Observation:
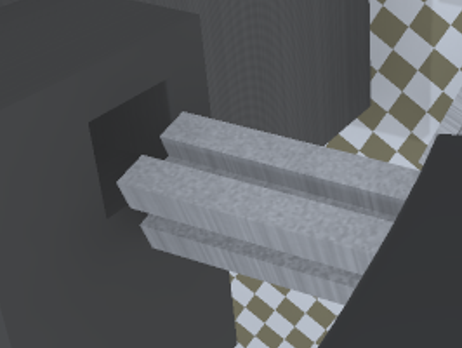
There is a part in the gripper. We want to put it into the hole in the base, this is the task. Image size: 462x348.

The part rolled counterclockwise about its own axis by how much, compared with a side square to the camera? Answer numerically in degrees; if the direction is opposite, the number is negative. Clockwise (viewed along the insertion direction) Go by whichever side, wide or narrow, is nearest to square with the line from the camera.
-33
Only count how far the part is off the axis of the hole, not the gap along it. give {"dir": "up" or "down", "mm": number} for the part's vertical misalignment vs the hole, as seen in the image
{"dir": "down", "mm": 3.6}
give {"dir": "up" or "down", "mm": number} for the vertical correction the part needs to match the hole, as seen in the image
{"dir": "up", "mm": 3.6}
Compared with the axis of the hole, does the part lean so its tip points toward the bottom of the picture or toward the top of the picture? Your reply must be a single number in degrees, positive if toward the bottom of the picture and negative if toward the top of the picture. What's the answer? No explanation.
0
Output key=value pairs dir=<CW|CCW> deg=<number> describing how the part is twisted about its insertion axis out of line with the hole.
dir=CCW deg=17
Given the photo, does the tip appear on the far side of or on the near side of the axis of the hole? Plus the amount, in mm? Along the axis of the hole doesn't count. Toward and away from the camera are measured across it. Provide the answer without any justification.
far side, 4.9 mm
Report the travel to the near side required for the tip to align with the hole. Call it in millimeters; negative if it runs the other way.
4.9
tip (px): [167, 179]
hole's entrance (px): [139, 146]
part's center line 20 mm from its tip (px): [282, 211]
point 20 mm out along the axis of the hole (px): [256, 177]
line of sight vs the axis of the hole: 52°
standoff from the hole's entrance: 2.9 mm
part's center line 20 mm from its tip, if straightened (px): [282, 211]
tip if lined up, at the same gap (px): [155, 150]
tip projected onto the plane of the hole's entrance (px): [151, 175]
